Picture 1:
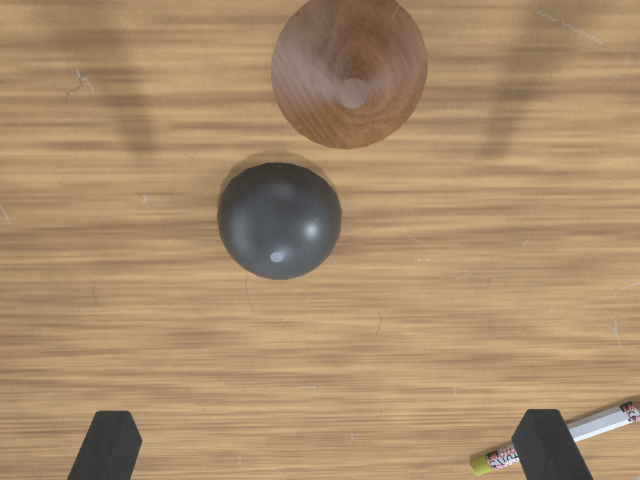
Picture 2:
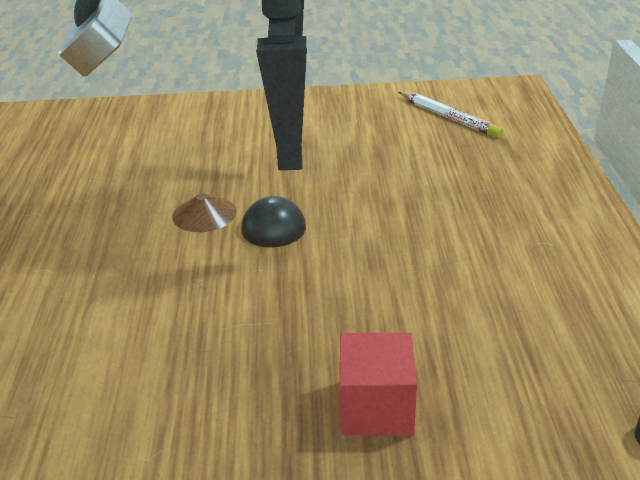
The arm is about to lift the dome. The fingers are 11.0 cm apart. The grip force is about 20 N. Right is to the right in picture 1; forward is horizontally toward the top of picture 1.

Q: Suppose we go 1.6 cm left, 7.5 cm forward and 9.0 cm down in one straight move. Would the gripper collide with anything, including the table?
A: Yes
